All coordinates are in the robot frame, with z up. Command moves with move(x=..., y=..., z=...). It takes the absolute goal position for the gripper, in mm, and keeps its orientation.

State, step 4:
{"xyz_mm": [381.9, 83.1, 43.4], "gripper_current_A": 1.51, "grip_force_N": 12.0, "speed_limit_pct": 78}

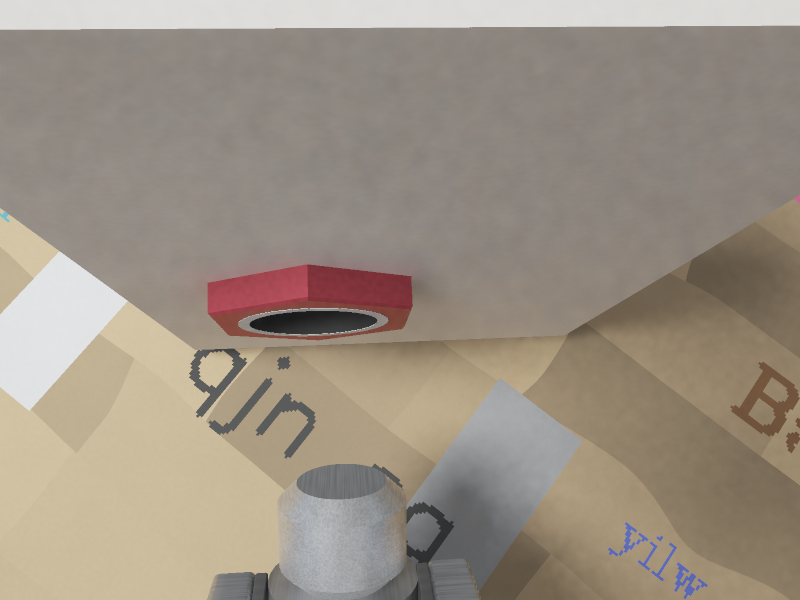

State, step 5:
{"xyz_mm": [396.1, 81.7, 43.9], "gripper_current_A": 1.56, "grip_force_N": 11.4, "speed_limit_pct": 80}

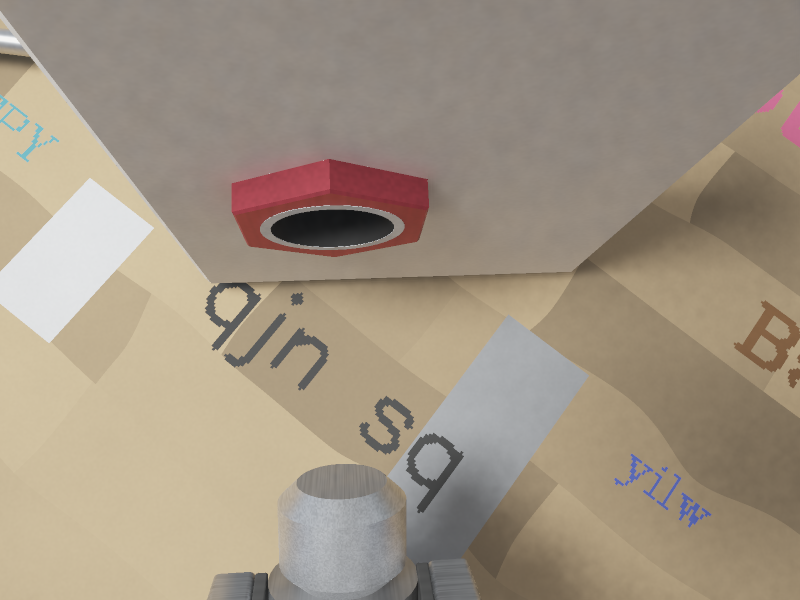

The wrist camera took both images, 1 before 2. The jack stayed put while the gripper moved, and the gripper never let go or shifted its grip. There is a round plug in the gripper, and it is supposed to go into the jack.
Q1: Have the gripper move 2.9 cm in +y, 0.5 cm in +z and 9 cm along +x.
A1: move(x=486.1, y=110.7, z=48.9)

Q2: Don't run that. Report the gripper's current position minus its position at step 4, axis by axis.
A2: [14.2, -1.4, 0.5]

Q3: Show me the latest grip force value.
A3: 11.4 N
